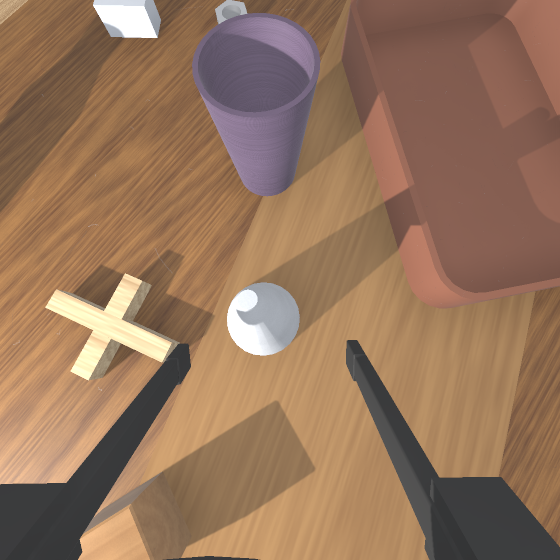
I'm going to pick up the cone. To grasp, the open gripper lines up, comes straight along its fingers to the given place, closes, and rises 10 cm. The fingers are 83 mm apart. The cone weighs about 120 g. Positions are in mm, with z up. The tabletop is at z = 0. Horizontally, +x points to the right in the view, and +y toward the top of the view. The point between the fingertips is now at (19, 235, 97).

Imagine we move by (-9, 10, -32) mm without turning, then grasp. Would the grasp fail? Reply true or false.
true

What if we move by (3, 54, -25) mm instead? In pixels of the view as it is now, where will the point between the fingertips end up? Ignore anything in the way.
(276, 268)

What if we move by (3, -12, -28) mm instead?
(275, 373)
